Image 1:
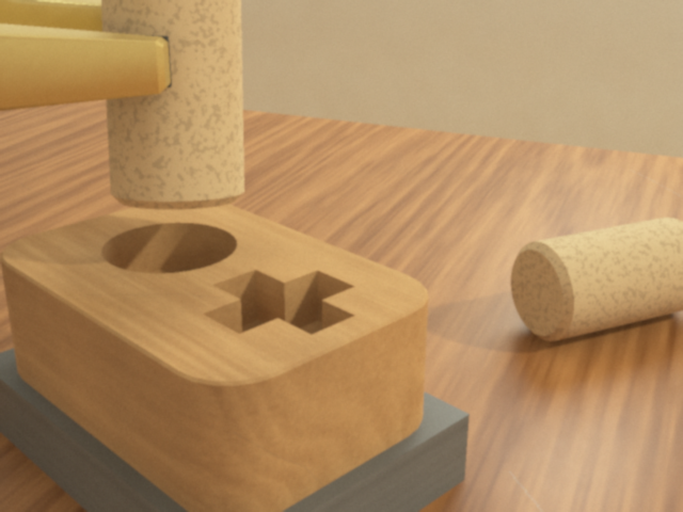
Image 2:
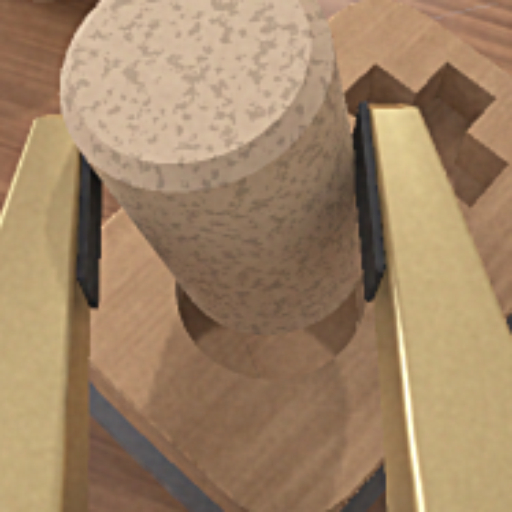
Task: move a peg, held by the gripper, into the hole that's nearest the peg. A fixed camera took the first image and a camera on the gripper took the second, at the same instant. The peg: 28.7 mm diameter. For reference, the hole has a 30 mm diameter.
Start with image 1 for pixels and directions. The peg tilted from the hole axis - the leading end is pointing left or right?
left
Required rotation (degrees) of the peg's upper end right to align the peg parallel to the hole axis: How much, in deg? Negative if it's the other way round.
-2
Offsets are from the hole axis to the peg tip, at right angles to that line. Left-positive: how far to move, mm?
2.6 mm
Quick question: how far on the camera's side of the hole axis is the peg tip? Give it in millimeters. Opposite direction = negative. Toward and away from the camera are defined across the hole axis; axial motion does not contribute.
0.6
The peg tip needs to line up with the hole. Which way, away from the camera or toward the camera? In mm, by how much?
away, 0.6 mm
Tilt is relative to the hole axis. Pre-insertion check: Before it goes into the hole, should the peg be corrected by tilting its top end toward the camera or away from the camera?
Its top end should be tilted 11° toward the camera.
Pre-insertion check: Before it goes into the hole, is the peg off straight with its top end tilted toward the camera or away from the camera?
Its top end is tilted 11° away from the camera.
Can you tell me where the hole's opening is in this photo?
(170, 246)
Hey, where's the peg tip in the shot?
(178, 200)
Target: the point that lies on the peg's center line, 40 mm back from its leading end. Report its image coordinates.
(172, 12)
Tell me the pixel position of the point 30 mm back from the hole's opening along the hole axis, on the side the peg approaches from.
(160, 114)
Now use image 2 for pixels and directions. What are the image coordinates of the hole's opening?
(271, 287)
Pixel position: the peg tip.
(273, 245)
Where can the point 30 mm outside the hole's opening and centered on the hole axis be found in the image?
(278, 207)
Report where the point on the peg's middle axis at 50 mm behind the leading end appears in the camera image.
(192, 63)
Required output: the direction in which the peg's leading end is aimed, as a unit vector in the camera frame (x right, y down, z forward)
[0.21, 0.48, 0.85]
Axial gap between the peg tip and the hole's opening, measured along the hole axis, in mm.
10.8 mm
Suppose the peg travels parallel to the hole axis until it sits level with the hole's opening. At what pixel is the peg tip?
(271, 271)
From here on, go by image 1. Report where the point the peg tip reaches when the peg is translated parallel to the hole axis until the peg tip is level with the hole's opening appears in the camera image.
(181, 246)
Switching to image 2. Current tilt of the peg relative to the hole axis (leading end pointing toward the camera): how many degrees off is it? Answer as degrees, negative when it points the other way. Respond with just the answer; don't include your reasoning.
-2
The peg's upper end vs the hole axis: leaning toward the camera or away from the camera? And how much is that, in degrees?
toward, 2°
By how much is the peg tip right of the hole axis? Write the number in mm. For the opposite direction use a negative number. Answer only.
-0.2
